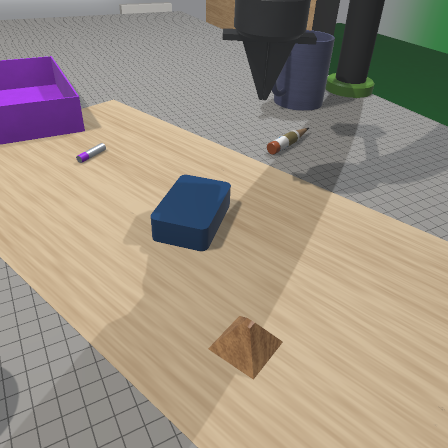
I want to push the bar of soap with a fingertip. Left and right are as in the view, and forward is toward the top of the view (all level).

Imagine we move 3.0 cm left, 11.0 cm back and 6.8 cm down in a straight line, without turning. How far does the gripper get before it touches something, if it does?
All the way
